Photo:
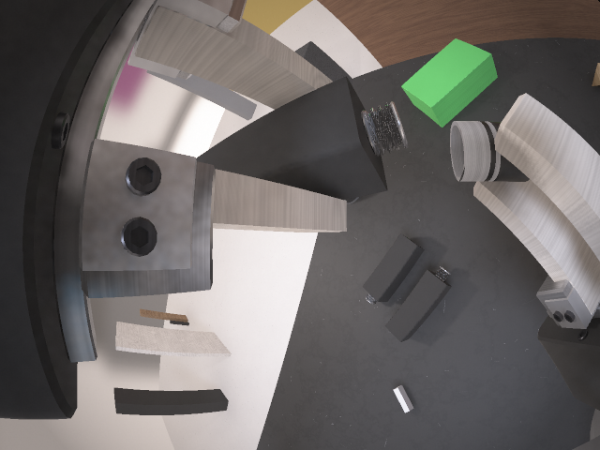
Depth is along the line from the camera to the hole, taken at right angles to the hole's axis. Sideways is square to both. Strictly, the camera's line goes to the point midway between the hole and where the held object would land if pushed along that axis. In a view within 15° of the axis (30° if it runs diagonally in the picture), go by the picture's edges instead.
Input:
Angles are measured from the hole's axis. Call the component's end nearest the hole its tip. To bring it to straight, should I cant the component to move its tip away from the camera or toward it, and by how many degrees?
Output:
Tip away from the camera, 3°
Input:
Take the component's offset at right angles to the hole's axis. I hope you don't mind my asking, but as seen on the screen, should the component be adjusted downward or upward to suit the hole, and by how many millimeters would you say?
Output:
Downward, 9.2 mm
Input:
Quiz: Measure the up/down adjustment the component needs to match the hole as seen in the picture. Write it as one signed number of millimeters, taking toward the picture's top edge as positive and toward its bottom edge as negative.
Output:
-9.2 mm
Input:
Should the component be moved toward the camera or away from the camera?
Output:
away from the camera
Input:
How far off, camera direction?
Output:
2.5 mm too close to the camera.
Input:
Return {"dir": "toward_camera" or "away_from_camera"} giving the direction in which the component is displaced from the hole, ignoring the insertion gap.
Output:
{"dir": "toward_camera"}
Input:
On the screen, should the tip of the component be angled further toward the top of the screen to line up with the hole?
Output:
No
